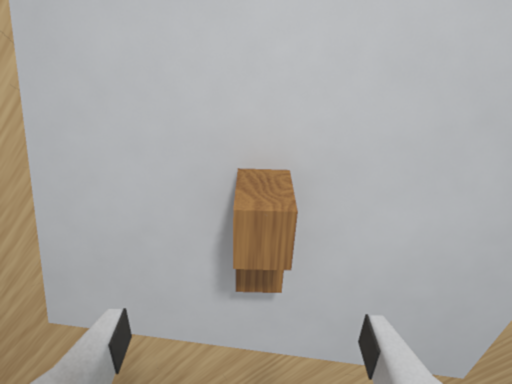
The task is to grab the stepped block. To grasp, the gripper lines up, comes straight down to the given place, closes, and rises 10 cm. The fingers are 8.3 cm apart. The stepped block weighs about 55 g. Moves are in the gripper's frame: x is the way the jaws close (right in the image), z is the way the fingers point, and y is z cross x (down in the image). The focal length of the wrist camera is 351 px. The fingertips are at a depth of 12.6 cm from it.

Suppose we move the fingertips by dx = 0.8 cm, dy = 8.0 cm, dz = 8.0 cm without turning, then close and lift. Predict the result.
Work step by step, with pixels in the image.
Open fingertips: (196, 306) and (320, 309)
Their height above the table: 3.4 cm
Way in: clear.
Between the pads: nothing. They close 1.6 cm short of it.
Answer: The fingers miss it, and close on air.
